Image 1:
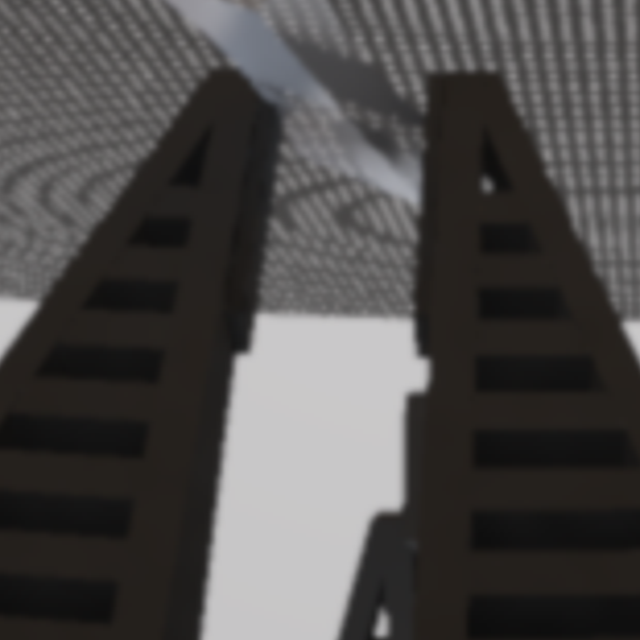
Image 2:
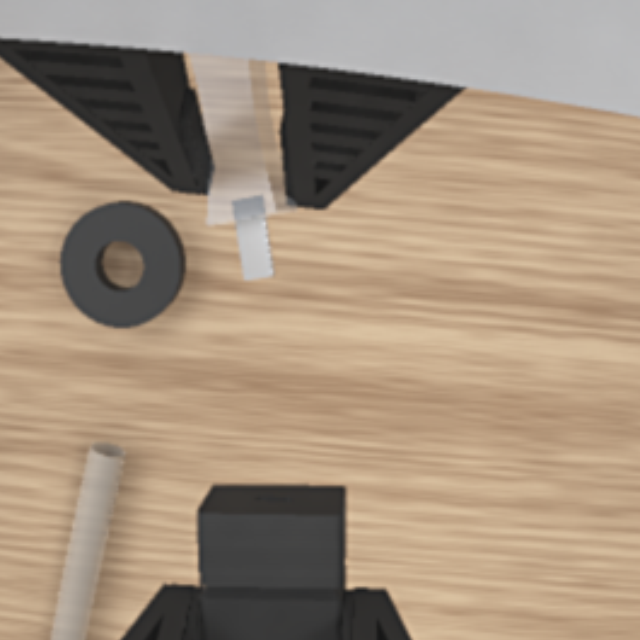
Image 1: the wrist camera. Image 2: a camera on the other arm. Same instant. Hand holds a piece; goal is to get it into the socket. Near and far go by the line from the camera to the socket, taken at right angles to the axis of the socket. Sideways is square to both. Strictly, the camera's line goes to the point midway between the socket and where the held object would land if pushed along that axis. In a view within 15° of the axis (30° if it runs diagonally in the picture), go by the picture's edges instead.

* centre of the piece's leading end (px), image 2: (261, 278)
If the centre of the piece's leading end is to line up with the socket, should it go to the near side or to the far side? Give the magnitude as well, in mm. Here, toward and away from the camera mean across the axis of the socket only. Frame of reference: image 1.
16.6 mm to the near side
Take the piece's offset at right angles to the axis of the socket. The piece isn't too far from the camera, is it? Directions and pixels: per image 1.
Yes, it is.
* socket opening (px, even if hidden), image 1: (500, 463)
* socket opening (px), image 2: (274, 498)
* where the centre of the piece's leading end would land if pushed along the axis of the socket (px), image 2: (263, 468)
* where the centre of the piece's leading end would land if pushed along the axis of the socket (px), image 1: (466, 298)
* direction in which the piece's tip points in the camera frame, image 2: [0.15, 0.98, 0.15]
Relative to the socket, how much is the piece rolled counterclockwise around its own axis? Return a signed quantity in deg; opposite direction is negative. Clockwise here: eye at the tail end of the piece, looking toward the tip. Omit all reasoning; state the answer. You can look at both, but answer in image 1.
-26
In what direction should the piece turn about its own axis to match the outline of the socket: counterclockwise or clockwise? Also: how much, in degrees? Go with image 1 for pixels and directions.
26° counterclockwise
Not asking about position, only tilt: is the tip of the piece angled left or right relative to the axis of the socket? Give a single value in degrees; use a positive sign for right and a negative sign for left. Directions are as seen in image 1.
+7
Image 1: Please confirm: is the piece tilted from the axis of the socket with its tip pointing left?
no
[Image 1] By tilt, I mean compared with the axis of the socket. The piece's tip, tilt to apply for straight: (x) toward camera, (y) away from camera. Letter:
y
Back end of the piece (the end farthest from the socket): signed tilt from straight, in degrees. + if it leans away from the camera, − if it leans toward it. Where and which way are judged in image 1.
6°
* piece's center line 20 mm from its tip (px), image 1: (322, 87)
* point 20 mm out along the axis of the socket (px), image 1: (465, 409)
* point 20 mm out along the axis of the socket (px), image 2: (272, 350)
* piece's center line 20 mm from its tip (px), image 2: (240, 143)
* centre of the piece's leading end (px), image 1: (412, 191)
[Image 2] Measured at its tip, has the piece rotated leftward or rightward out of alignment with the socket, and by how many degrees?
Rightward, 9°
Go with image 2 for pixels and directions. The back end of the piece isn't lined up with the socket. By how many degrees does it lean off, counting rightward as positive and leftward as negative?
-9°
